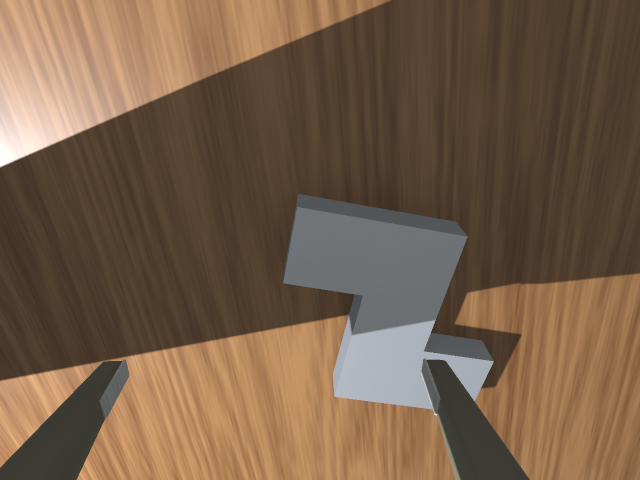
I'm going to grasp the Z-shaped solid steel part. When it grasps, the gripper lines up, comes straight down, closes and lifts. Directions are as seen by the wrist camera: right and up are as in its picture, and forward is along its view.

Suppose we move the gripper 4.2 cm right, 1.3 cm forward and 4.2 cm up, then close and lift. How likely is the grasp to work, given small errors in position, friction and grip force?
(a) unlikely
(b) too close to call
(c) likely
b
